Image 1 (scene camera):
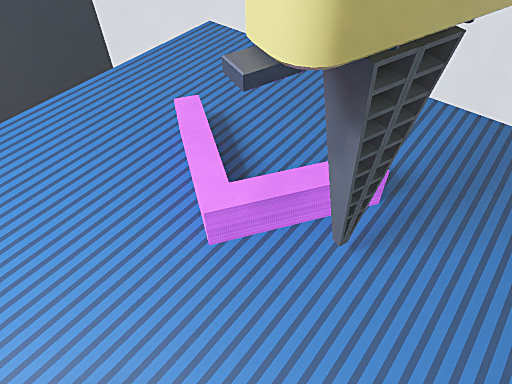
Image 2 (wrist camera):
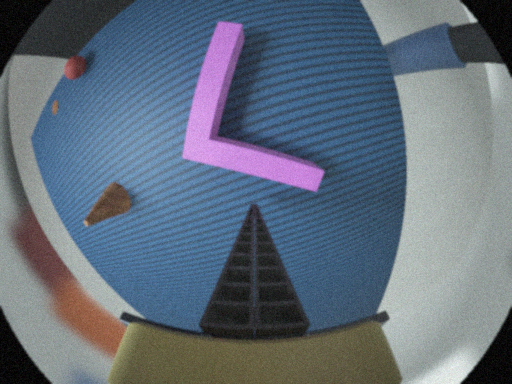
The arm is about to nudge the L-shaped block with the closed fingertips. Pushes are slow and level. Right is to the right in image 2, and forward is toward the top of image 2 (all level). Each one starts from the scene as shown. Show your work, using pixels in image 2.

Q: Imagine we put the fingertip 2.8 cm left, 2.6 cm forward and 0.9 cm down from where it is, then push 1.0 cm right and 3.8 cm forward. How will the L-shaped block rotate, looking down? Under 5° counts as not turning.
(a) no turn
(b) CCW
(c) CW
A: Center of mass: (236, 121)
Path: (225, 179) to (234, 139)
Looking along the push, its line passes 0.1 cm right of the center of mass.
That leaves almost no lever to turn it.
Answer: a

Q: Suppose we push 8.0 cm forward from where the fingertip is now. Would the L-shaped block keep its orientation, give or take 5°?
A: Center of mass: (236, 121)
Path: (254, 207) to (254, 121)
Looking along the push, its line passes 1.5 cm right of the center of mass.
Pushing on the right turns it counterclockwise.
Answer: No

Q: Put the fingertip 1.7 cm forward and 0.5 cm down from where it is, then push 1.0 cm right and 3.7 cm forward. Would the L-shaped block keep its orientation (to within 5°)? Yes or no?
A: Center of mass: (236, 121)
Path: (254, 189) to (265, 150)
Looking along the push, its line passes 3.1 cm right of the center of mass.
Pushing on the right turns it counterclockwise.
Answer: No

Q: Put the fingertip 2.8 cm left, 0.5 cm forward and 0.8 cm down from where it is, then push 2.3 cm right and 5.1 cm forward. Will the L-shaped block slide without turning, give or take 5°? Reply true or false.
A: Center of mass: (236, 121)
Path: (226, 198) to (248, 147)
Looking along the push, its line passes 1.9 cm right of the center of mass.
Pushing on the right turns it counterclockwise.
Answer: false

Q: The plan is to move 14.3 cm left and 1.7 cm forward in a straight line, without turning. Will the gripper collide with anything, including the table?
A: Path of the gripper's tip: (254, 207) to (128, 191)
Height above the table: 2.1 cm to 2.1 cm
Nothing is in the way.
Answer: No.

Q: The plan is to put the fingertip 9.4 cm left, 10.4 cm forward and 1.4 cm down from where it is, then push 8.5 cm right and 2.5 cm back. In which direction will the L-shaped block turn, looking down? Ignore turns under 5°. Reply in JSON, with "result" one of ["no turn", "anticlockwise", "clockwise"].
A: Center of mass: (236, 121)
Path: (159, 105) to (243, 122)
Looking along the push, its line passes 0.1 cm left of the center of mass.
That leaves almost no lever to turn it.
Answer: {"result": "no turn"}

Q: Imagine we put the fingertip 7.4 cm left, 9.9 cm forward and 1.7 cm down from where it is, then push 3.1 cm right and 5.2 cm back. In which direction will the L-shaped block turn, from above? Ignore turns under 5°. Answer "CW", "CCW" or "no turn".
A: Center of mass: (236, 121)
Path: (178, 107) to (210, 156)
Looking along the push, its line passes 4.1 cm right of the center of mass.
Pushing on the right turns it counterclockwise.
Answer: CCW

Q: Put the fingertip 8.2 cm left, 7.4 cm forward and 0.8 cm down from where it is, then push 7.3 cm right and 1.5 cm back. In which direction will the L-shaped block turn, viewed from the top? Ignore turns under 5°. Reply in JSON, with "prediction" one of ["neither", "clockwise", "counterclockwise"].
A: Center of mass: (236, 121)
Path: (169, 133) to (244, 144)
Looking along the push, its line passes 1.9 cm right of the center of mass.
Pushing on the right turns it counterclockwise.
Answer: {"prediction": "counterclockwise"}
